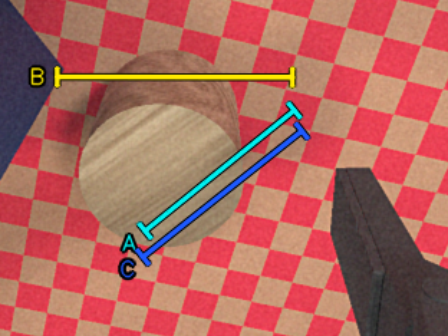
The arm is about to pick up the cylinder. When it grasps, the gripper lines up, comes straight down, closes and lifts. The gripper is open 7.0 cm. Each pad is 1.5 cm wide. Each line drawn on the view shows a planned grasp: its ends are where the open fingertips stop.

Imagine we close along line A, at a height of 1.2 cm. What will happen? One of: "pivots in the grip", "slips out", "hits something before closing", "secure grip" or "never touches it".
slips out
